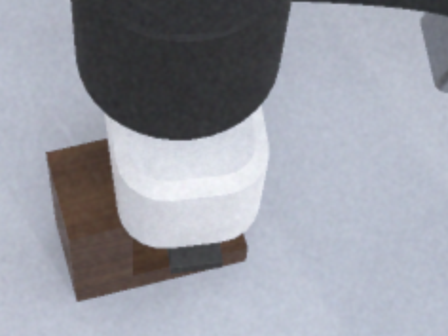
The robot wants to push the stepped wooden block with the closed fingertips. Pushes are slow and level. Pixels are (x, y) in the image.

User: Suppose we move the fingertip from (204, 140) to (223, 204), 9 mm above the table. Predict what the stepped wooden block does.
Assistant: It slides, and turns clockwise by about 25° (seen from above).
